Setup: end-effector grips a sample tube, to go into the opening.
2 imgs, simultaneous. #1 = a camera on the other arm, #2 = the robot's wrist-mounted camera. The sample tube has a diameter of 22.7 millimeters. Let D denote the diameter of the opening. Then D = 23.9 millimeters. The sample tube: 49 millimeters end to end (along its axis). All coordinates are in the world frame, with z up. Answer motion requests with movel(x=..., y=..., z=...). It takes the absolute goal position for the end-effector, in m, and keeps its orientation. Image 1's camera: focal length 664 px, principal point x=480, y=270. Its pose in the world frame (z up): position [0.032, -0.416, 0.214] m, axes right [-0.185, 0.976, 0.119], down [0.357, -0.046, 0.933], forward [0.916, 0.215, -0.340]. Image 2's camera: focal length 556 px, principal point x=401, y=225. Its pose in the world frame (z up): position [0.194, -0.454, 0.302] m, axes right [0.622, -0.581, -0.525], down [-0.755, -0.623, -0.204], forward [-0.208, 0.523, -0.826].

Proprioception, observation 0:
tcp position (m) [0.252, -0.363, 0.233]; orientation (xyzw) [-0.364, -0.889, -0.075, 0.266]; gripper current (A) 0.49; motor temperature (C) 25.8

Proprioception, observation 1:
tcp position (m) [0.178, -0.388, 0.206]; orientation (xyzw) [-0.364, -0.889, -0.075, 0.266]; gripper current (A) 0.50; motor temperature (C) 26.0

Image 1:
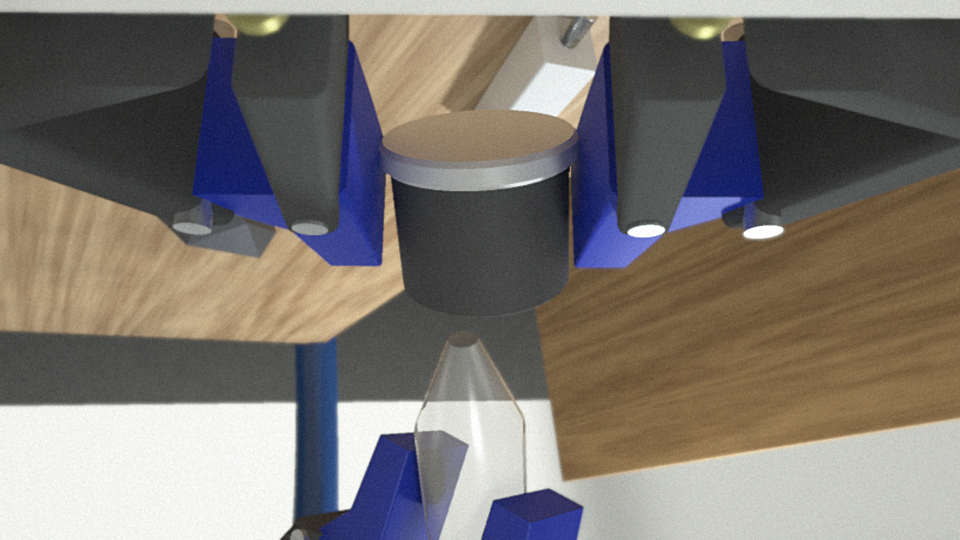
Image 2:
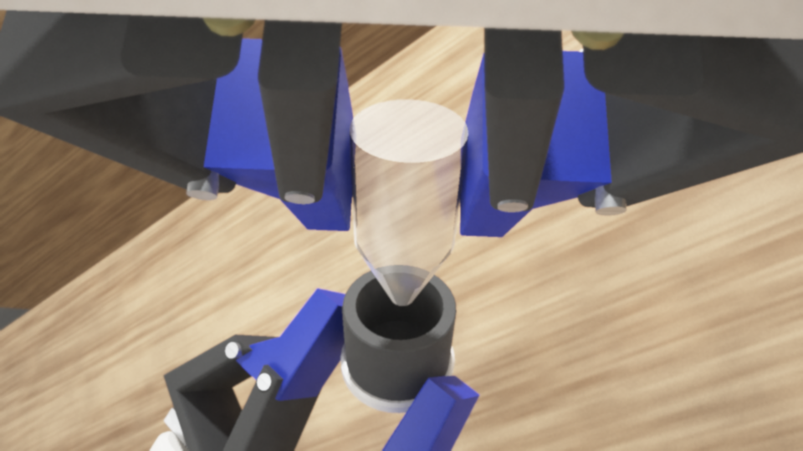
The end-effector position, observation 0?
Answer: [0.252, -0.363, 0.233]
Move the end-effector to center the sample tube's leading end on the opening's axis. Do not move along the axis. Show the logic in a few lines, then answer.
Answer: Now at [0.178, -0.388, 0.206]
Move by [0.002, 0.006, -0.003]
x: 0.178 + 0.002 = 0.180
y: -0.388 + 0.006 = -0.382
z: 0.206 - 0.003 = 0.203
Answer: movel(x=0.180, y=-0.382, z=0.203)
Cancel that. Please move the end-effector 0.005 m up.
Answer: movel(x=0.178, y=-0.388, z=0.211)
